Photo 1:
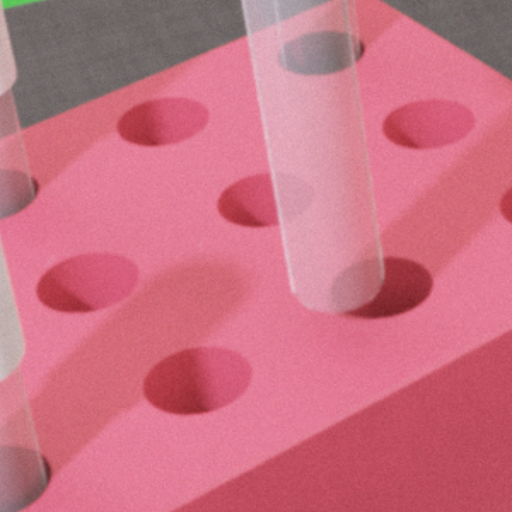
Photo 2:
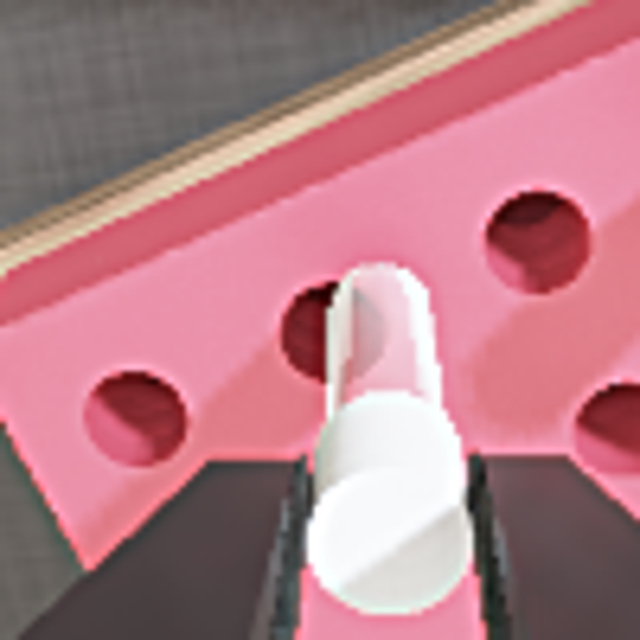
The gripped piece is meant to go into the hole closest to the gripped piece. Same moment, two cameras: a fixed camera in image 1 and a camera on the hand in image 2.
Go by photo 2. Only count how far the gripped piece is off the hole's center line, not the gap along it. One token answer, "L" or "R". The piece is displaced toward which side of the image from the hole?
R
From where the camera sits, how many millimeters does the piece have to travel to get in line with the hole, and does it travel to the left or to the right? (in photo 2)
4.6 mm, to the left
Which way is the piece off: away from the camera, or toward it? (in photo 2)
toward
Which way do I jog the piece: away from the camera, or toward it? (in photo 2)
away
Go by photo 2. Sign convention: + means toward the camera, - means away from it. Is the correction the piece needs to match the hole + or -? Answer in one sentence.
The correction is -.
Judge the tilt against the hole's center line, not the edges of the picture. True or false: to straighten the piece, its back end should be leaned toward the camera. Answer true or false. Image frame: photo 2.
false
